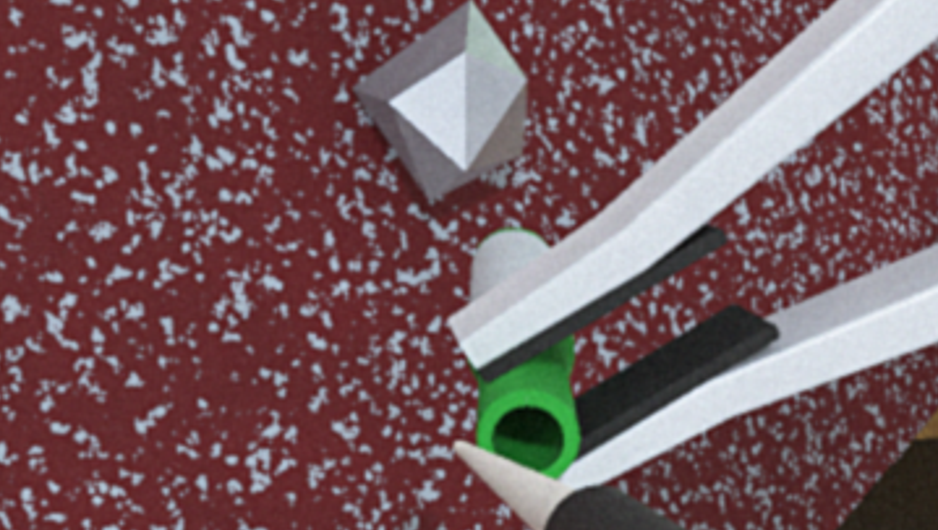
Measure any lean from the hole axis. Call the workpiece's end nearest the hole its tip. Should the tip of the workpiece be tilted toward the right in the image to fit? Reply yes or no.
yes
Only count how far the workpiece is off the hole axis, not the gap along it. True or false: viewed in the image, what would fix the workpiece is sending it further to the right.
True
